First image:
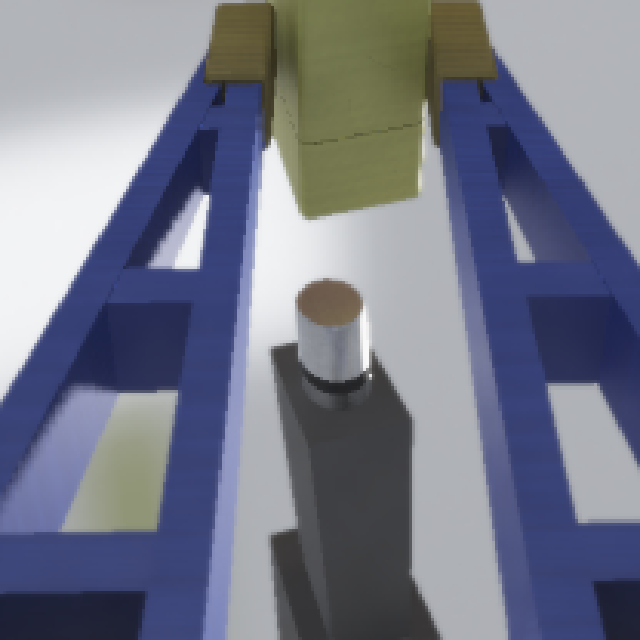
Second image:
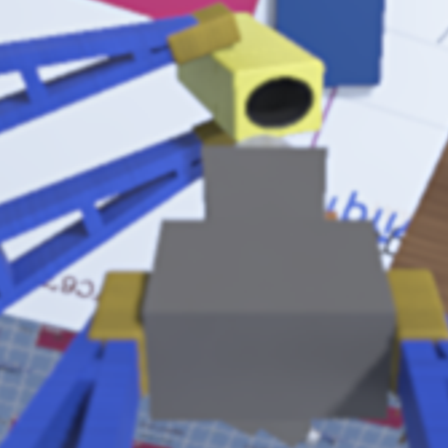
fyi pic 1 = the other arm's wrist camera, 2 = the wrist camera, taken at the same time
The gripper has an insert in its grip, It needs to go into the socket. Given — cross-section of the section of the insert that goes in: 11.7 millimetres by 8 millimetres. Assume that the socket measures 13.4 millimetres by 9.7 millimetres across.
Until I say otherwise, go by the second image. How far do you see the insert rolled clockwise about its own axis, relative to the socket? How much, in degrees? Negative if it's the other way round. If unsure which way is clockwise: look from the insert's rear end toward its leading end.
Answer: 1

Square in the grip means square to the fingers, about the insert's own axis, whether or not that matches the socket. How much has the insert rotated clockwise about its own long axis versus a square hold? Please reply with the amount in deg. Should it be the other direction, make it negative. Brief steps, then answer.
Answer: Across its leading end, its midline runs from [232, 154] to [295, 154]
Square in the fingers, that would run from [232, 154] to [295, 154]
So it's rolled about 0°
Answer: 0

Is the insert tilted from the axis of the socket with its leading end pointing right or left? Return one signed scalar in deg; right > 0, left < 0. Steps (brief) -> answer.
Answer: Leading end at [264, 154]
50 mm back along its center line: [267, 318]
If it were straight, that would be at [407, 296]
The difference has a component of 130.6 px left
At about 7.33 px/mm, that's 130.6 / 7.33 = 17.8 mm
Its rear end leans asin(17.8 / 50) = 21° that way, so its leading end points right
Answer: 21

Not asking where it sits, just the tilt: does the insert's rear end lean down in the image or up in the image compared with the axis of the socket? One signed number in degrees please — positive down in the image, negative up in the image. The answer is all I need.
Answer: 1

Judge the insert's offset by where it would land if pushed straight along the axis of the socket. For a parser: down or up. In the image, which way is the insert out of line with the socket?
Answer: down

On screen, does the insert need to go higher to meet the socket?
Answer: Yes

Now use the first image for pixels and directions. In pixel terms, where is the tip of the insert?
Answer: [329, 301]

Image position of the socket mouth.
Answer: [341, 158]

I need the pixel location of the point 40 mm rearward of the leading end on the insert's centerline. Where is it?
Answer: [355, 612]

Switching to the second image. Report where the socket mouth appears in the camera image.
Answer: [279, 103]

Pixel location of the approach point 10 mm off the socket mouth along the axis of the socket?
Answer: [301, 120]

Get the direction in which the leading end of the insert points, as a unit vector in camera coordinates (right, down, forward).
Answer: [-0.01, -0.45, 0.89]

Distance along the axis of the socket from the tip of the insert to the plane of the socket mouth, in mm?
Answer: 13.4 mm

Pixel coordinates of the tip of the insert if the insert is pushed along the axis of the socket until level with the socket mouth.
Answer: [238, 128]

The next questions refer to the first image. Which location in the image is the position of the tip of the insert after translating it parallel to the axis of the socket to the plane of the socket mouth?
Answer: [329, 215]
